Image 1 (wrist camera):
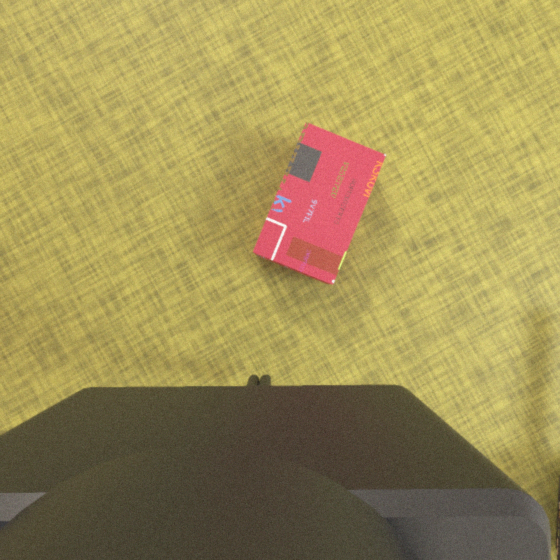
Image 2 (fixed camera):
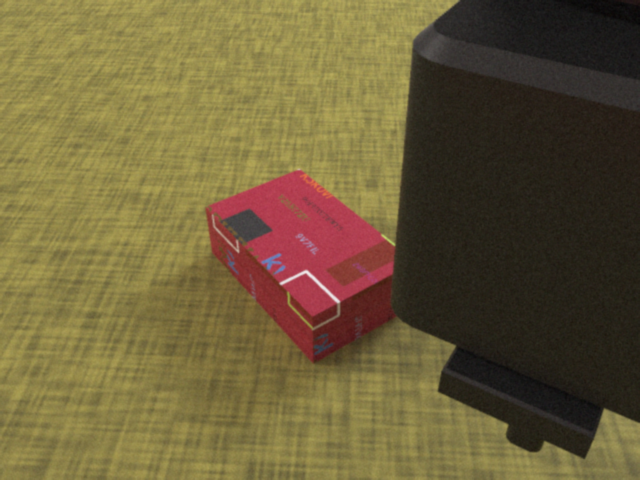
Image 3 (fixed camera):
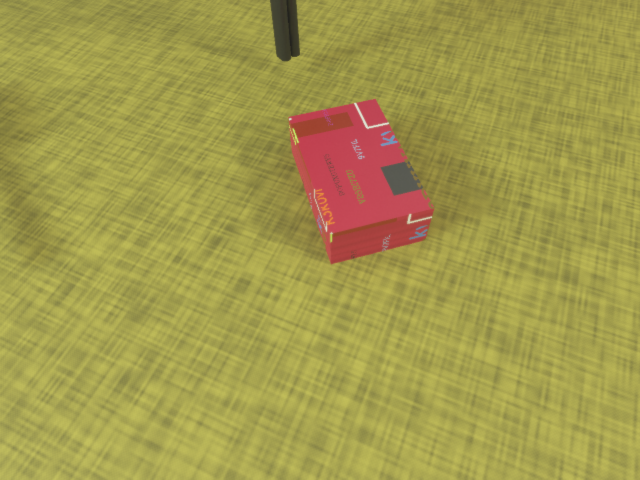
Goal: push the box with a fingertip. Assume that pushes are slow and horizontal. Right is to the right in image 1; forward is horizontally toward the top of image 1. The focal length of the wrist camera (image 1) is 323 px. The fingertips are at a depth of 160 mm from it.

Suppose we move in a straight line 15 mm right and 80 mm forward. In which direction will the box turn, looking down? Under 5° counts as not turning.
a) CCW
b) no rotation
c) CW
c
